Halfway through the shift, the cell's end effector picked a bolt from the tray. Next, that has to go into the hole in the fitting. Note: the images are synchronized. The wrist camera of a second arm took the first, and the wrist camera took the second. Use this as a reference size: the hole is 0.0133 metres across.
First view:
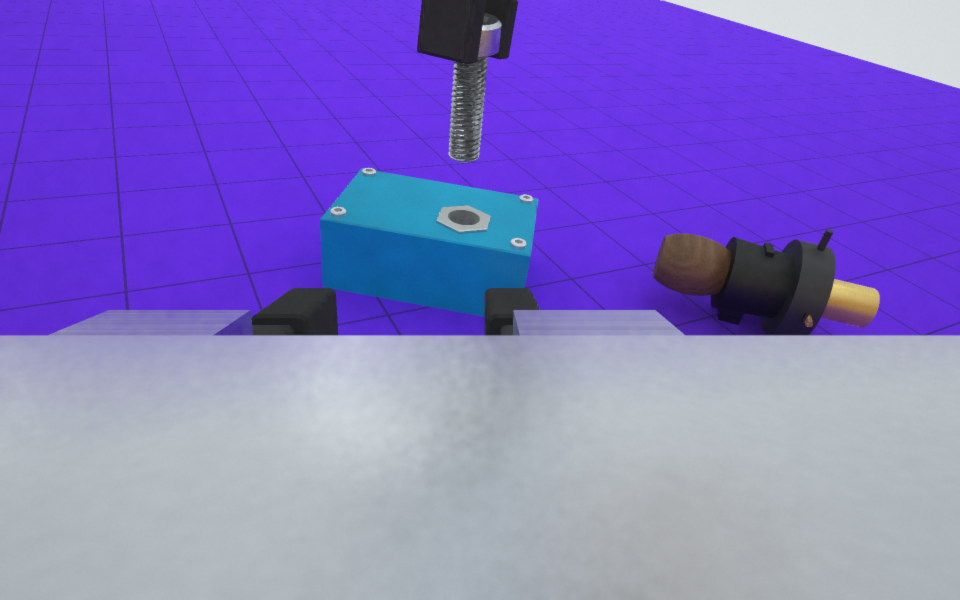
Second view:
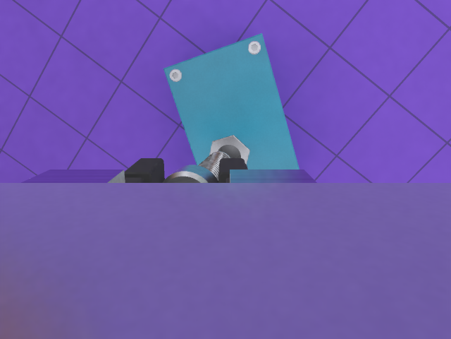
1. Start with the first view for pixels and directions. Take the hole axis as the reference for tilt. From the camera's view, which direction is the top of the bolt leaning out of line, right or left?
Left

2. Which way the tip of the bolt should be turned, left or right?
It should be turned to the left.

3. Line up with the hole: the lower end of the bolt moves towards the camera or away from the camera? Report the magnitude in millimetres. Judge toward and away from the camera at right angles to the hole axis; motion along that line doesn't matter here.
away, 0.5 mm

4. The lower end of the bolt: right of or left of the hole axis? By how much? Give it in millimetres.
left, 2.9 mm

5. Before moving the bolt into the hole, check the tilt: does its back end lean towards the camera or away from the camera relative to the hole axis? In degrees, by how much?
towards, 5 deg
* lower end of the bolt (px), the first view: (463, 156)
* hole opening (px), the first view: (464, 217)
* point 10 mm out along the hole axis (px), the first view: (466, 194)
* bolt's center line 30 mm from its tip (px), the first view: (469, 76)
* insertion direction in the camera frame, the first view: [-0.12, 0.81, 0.58]
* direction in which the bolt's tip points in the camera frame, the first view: [-0.08, 0.76, 0.65]
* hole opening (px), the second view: (228, 156)
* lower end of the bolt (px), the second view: (219, 163)
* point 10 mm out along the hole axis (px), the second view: (226, 161)
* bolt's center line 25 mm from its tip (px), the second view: (205, 179)
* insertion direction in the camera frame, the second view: [0.10, -0.25, 0.96]
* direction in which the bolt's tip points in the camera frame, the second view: [0.20, -0.25, 0.95]
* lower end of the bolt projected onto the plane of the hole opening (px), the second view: (225, 152)
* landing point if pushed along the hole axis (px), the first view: (457, 217)
